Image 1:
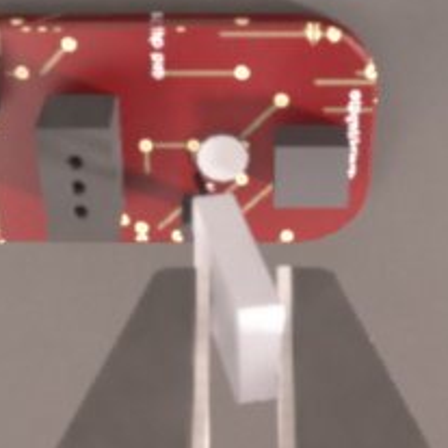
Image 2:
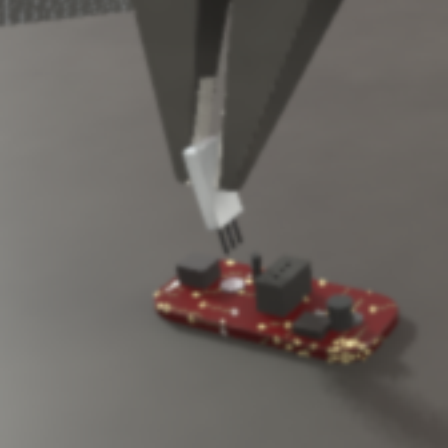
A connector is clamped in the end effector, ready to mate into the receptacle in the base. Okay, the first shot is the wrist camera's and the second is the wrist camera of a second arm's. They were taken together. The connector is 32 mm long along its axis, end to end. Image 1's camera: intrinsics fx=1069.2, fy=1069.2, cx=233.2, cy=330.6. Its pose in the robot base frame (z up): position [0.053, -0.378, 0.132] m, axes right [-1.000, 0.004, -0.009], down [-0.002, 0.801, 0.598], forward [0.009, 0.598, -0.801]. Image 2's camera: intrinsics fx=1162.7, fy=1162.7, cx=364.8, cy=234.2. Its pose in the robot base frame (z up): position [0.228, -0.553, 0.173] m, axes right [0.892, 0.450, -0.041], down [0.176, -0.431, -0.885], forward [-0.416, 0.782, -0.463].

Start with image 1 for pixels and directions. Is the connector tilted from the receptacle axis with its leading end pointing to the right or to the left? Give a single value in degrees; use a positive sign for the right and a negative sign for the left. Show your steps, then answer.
Leading end at (198, 201)
30 mm back along its center line: (255, 345)
If it were straight, that would be at (188, 352)
The difference has a component of 64.5 px to the right
At about 10.0 px/mm, that's 64.5 / 10.0 = 6.4 mm
Its back end leans asin(6.4 / 30) = 12° that way, so its leading end points to the left
So: -12
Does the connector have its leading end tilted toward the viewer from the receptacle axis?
No
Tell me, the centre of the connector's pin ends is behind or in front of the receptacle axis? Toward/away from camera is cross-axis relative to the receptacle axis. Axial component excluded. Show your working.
Image 1: leading end at (198, 201), receptacle at (77, 188)
Image 2: leading end at (234, 248), receptacle at (282, 270)
Let g be the gap along the axis, d the offset away from image 1's camera, and s the offset to the right in image 1
s ≈ 14.9 mm
In image 1 it looks -2.3 mm out along the axis: 0.5 g + 0.86 d - 0.09 s = -2.3
In image 2 it looks 7.4 mm out along the axis: 0.87 g + 0.35 d + 0.34 s = 7.4
Solving: g = 4.1 mm, d = -3.5 mm
So: In front
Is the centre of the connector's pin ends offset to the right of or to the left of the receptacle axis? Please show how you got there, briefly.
Leading end at (198, 201), receptacle at (77, 188)
Gap along the axis ≈ 4.1 mm
Pushed straight in, it lands at (199, 185)
Its miss has a component of 120.2 px to the right
Scale that way ≈ 8.05 px/mm
Offset = 120.2 / 8.05 = 14.9 mm
So: Right
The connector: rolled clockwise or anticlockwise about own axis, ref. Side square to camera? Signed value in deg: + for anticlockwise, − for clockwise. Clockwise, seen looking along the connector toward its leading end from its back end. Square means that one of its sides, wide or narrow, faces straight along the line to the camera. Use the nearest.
-17
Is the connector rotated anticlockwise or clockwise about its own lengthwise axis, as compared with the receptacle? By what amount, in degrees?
0°
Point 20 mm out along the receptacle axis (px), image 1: (54, 277)
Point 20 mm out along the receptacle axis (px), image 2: (277, 206)
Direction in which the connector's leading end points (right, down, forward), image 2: [0.24, 0.90, 0.37]
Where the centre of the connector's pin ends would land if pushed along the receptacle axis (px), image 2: (235, 260)
